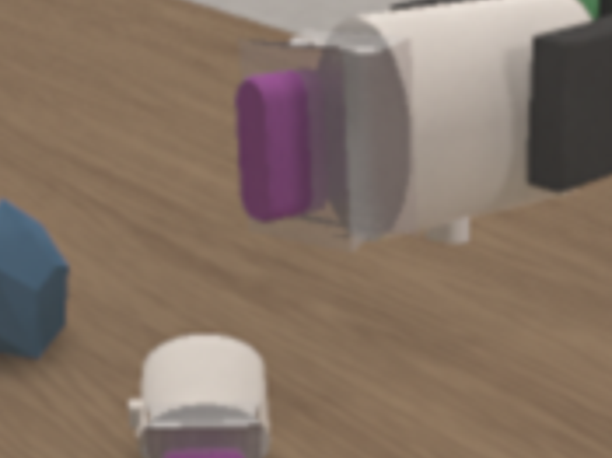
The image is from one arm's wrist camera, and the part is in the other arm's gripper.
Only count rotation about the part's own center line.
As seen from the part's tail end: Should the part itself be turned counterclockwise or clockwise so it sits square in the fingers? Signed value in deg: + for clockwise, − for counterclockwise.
-7
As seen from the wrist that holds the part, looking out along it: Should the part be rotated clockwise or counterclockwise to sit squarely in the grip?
counterclockwise
